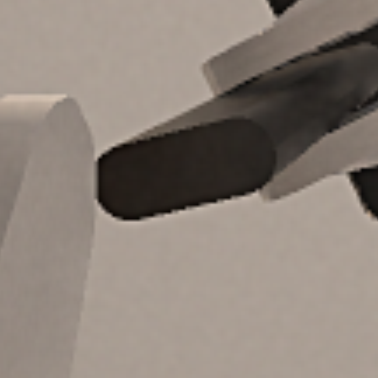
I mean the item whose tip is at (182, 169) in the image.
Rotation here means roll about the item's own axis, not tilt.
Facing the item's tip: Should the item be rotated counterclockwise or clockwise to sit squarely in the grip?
counterclockwise
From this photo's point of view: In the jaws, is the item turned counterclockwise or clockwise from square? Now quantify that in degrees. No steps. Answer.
12 degrees clockwise
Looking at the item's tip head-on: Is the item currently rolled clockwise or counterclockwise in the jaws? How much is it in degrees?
12 degrees clockwise
